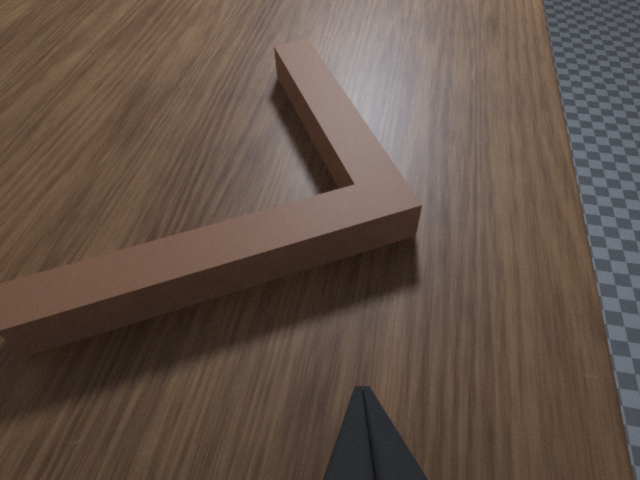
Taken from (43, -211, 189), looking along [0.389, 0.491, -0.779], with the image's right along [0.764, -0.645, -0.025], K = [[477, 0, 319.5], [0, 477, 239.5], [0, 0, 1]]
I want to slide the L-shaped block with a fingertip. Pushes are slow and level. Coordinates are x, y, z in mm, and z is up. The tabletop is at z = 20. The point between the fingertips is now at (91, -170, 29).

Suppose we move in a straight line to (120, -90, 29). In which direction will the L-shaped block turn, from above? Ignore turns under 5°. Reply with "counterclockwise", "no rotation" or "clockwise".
no rotation

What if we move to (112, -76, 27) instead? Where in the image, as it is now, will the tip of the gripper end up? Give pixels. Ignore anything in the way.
(256, 210)
